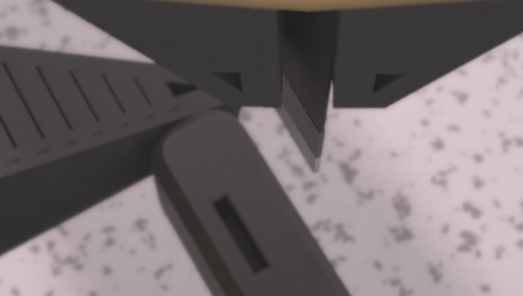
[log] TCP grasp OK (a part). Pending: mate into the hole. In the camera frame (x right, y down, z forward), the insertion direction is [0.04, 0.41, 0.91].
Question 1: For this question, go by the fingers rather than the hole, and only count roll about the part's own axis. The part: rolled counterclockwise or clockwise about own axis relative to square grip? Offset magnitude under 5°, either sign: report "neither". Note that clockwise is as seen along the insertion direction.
Counterclockwise
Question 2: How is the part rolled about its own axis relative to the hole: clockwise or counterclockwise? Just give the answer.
Clockwise
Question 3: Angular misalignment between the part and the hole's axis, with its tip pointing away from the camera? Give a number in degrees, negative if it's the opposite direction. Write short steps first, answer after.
Tip at (294, 136)
20 mm back along its center line: (303, 42)
If it were straight, that would be at (301, 46)
The difference has a component of 4.5 px away from the camera
At about 9.25 px/mm, that's 4.5 / 9.25 = 0.5 mm
Its tail end leans asin(0.5 / 20) = 1° that way, so its tip points towards the camera
=> -1
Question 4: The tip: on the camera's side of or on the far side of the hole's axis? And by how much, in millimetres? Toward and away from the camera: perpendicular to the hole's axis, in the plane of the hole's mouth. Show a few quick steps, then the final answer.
Tip at (294, 136), hole at (240, 233)
Gap along the axis ≈ 24.7 mm
Pushed straight in, it lands at (288, 215)
Its miss has a component of 19.5 px away from the camera
Scale that way ≈ 7.12 px/mm
Offset = 19.5 / 7.12 = 2.7 mm
=> Far side, 2.7 mm
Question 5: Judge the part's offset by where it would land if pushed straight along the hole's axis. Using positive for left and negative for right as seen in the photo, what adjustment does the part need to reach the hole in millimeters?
+6.3 mm
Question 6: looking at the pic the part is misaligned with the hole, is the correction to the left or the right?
to the left
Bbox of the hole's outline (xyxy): [212, 194, 268, 273]
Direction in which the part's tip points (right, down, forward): [0.03, 0.43, 0.90]
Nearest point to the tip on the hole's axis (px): (237, 157)
